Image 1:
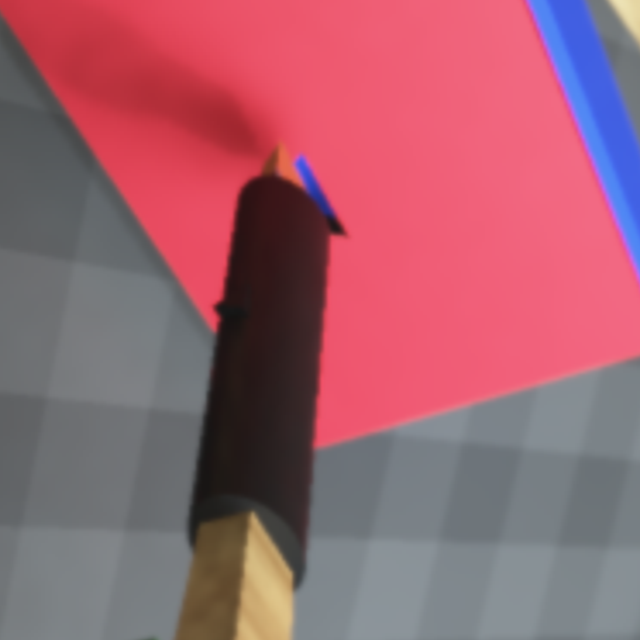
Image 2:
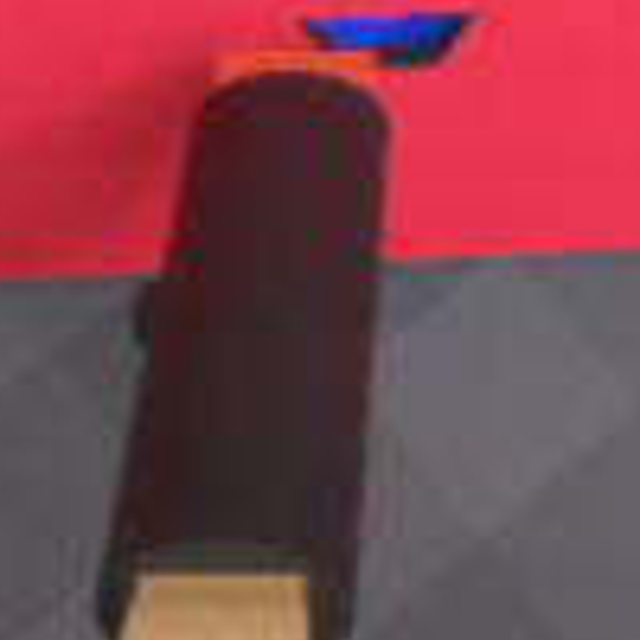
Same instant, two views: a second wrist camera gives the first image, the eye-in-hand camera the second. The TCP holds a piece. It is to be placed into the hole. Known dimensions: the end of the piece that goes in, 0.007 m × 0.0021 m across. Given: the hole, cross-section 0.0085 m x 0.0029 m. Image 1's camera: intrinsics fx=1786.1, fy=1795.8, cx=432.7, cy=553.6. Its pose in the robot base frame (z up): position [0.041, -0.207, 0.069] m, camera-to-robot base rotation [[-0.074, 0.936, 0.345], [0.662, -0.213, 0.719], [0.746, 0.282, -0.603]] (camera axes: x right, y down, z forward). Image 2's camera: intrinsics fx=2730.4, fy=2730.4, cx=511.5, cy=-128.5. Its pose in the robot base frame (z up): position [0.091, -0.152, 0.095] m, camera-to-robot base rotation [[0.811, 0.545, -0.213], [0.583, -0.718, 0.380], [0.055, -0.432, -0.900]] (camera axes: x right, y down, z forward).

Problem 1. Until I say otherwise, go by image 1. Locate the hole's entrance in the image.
(308, 202)
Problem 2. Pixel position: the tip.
(288, 182)
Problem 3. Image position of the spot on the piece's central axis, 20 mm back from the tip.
(268, 362)
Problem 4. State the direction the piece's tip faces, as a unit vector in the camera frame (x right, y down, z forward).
[0.01, -0.72, 0.70]
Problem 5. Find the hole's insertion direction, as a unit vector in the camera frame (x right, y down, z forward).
[-0.02, -0.77, 0.63]
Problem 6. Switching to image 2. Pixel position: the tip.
(299, 68)
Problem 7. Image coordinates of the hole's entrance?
(386, 43)
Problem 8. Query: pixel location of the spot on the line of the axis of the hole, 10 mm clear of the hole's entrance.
(397, 156)
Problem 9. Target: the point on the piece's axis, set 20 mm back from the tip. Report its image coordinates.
(263, 324)
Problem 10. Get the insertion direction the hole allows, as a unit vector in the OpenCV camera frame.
[-0.09, -0.44, 0.89]
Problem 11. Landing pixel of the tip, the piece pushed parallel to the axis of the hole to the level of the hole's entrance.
(297, 39)
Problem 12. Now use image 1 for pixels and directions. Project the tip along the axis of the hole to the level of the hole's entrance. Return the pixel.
(289, 158)
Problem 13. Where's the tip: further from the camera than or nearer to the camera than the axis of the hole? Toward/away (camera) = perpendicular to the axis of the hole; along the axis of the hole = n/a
Nearer
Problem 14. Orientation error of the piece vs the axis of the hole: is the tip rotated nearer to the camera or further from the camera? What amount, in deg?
5° further
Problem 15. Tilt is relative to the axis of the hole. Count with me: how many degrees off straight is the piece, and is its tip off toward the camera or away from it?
5 degrees, away from the camera.
